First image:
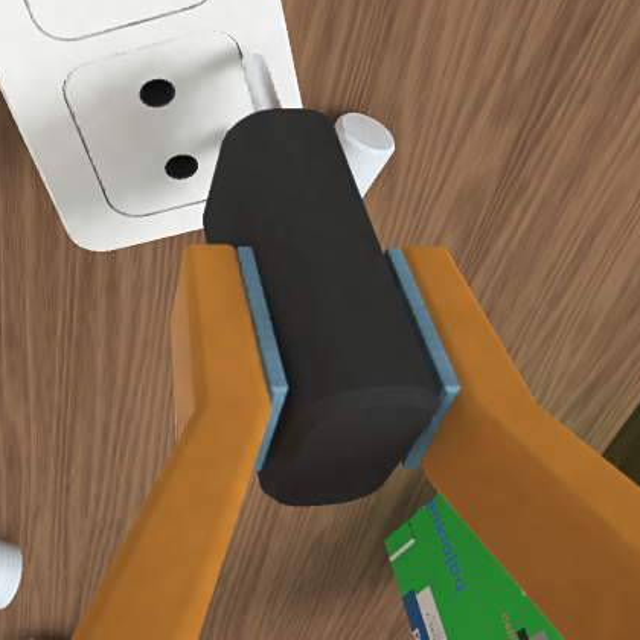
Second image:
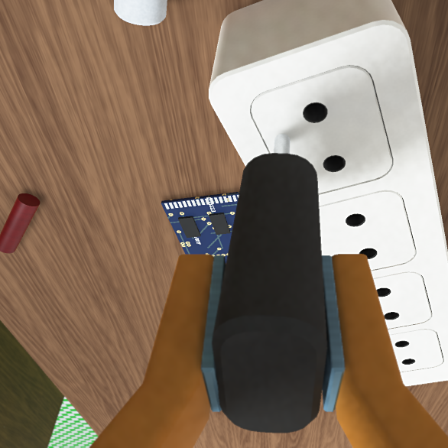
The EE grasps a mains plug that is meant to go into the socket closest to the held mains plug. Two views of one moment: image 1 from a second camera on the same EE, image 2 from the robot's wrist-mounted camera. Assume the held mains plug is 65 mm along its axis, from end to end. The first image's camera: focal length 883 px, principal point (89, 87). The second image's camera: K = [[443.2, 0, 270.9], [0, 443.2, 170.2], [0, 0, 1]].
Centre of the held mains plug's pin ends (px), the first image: (242, 99)
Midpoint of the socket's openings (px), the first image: (169, 131)
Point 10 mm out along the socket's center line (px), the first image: (176, 167)
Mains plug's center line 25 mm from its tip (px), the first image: (274, 211)
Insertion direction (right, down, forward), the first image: [-0.05, -0.60, 0.80]
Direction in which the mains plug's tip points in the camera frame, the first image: [-0.09, -0.70, 0.70]
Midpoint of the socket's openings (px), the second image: (325, 139)
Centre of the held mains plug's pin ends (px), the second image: (281, 168)
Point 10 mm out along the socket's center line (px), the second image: (328, 163)
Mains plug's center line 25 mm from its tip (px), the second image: (278, 227)
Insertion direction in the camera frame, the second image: [0.00, -0.67, 0.74]
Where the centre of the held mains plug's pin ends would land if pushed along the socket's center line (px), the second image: (281, 164)
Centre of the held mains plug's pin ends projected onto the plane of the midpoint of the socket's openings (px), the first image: (240, 93)

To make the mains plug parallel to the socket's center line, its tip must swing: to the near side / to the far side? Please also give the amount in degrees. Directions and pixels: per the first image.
8° to the far side

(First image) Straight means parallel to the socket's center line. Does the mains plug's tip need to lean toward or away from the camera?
It needs to lean away from the camera.

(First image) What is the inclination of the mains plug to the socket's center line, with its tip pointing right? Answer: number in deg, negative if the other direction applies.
0

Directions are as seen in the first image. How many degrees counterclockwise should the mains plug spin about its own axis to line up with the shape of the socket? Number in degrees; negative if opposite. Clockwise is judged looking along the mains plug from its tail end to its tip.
20

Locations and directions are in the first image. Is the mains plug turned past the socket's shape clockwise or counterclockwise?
clockwise

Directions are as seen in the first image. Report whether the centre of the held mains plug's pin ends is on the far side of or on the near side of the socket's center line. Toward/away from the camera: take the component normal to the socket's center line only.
Near side

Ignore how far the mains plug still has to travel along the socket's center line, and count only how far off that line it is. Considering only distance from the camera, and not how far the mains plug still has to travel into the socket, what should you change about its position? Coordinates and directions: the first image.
Move it farther from the camera

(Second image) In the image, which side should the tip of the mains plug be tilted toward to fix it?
Left
